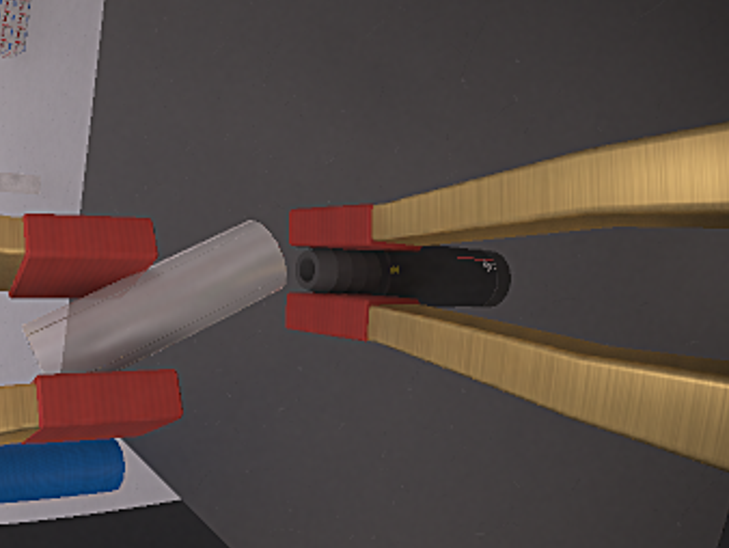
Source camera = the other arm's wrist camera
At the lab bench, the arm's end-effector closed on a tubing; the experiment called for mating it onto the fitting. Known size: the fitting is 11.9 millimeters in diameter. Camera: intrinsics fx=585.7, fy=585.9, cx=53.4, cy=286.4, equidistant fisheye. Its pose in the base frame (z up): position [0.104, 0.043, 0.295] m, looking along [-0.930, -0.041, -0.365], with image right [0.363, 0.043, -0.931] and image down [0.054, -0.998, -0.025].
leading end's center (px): (264, 254)
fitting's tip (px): (307, 269)
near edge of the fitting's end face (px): (319, 270)
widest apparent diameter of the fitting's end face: 38 px
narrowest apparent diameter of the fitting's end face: 24 px
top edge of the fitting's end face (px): (307, 250)
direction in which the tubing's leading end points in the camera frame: [0.90, -0.41, 0.11]
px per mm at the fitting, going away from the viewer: 2.6
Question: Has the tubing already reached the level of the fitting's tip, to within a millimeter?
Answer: no
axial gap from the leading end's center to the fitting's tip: 17.1 mm
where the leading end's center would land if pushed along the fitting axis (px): (322, 257)
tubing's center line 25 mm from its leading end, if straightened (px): (163, 249)
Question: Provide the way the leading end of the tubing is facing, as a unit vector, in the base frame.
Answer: [0.21, 0.45, -0.87]
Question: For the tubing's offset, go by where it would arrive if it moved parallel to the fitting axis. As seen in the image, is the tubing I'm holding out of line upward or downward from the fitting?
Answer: upward
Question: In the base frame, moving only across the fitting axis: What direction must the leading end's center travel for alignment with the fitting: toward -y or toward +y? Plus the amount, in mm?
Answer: 2.9 mm -y
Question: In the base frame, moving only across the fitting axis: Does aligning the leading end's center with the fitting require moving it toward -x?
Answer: yes
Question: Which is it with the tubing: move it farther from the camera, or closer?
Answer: Move it farther from the camera, 5.4 mm.
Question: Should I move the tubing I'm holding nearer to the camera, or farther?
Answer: I should move it farther.
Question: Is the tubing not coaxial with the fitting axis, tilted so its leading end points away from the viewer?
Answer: no
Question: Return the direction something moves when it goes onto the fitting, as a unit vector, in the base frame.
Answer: [0.10, 0.01, -1.00]
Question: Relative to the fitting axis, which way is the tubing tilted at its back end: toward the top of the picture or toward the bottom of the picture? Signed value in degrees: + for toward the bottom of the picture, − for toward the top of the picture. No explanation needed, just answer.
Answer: 25.9
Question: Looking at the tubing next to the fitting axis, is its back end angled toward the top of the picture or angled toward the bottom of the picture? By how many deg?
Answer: 25.9° down
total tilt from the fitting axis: 26.9°
